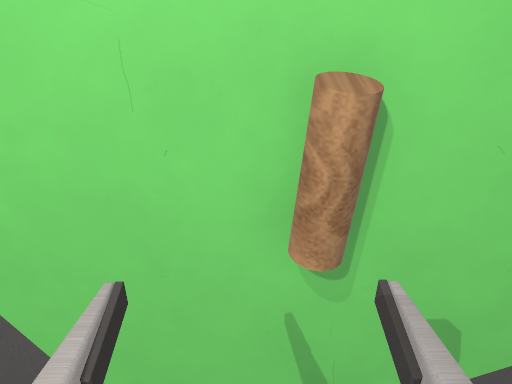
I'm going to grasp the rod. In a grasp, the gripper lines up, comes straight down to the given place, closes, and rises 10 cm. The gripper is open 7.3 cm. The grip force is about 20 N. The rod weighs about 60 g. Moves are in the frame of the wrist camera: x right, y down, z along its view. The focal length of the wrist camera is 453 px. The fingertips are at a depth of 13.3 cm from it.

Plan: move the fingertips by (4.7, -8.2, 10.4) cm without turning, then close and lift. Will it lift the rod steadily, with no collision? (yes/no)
yes

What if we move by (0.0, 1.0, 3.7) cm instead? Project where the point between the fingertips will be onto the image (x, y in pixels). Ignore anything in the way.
(252, 297)

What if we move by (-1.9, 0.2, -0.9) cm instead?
(181, 304)
